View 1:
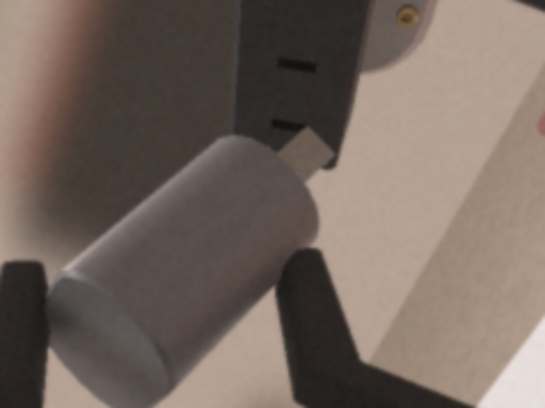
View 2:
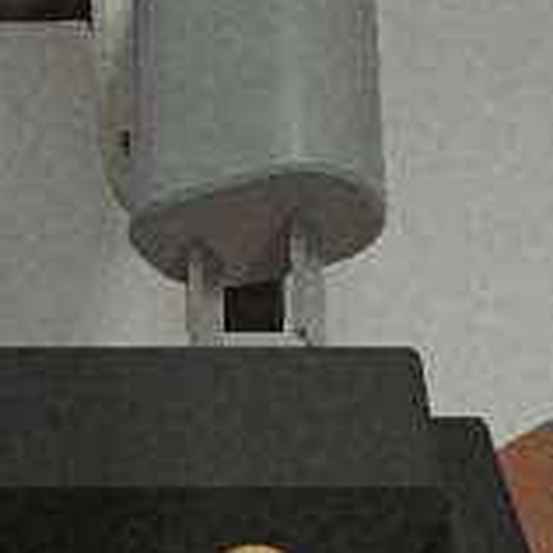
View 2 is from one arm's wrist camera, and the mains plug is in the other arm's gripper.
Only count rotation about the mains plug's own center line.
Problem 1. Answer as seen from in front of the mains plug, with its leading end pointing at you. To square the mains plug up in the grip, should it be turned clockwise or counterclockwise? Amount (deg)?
clockwise, 26°
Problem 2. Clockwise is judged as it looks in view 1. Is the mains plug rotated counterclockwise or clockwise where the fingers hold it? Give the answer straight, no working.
clockwise
